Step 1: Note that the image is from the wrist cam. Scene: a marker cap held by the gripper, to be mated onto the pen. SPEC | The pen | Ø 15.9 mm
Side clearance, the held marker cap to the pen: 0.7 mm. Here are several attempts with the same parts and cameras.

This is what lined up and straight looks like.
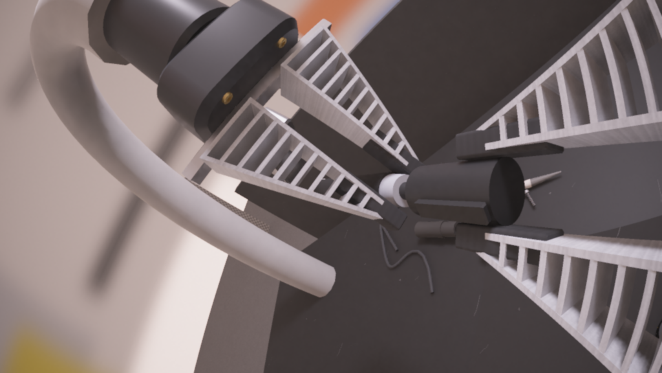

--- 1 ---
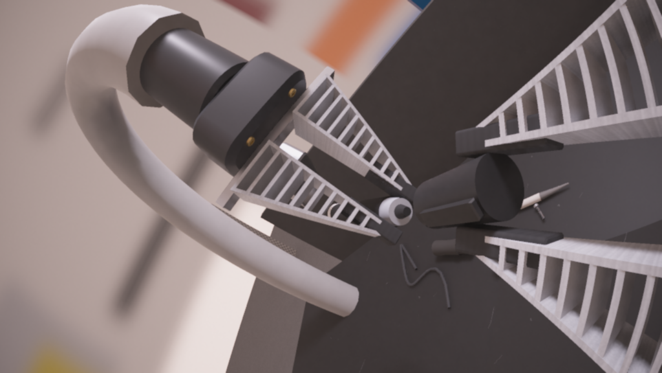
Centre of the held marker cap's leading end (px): [434, 204]
